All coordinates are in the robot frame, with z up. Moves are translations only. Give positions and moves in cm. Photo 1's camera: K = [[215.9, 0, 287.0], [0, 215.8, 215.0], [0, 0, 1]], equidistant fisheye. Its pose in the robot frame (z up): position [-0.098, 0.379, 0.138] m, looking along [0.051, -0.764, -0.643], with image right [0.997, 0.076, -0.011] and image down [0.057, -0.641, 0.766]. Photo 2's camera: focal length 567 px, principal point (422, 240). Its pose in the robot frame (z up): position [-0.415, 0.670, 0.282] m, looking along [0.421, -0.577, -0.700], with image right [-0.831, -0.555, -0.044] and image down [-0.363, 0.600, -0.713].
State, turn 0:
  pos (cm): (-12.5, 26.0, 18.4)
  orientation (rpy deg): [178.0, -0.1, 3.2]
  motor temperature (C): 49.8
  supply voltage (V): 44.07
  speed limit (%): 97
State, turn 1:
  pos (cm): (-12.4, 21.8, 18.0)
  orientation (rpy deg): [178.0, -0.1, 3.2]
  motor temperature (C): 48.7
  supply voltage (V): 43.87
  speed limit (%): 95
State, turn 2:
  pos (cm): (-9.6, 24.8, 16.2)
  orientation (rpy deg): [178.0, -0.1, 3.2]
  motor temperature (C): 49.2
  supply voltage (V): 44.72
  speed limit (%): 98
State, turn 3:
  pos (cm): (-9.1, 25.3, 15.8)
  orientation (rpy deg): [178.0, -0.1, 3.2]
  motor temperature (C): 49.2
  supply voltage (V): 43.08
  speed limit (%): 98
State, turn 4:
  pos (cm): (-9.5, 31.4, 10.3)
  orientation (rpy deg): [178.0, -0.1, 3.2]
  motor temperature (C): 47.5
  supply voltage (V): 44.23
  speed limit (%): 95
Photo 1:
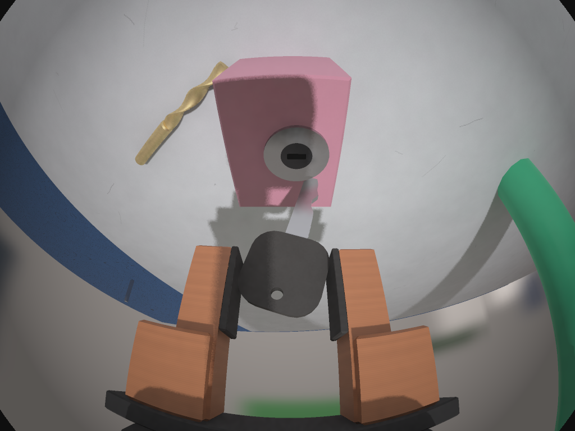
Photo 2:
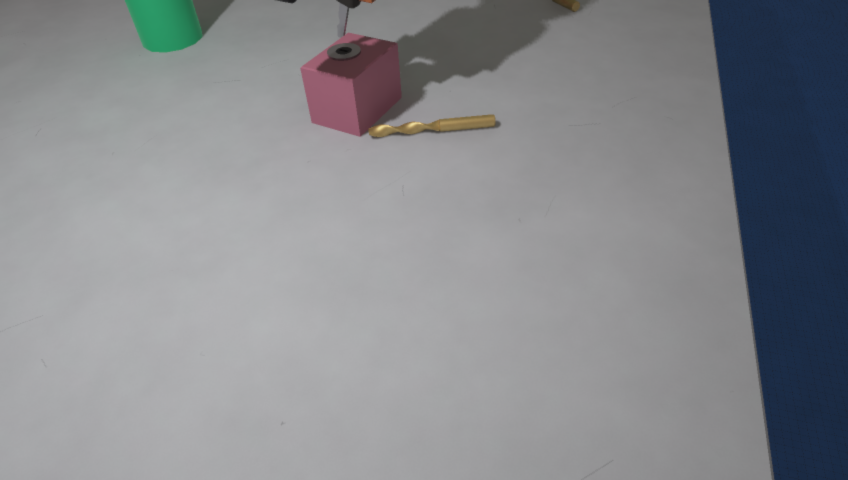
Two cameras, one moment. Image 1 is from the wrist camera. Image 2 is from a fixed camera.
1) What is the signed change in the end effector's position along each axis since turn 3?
(-0.4, 6.1, -5.5)
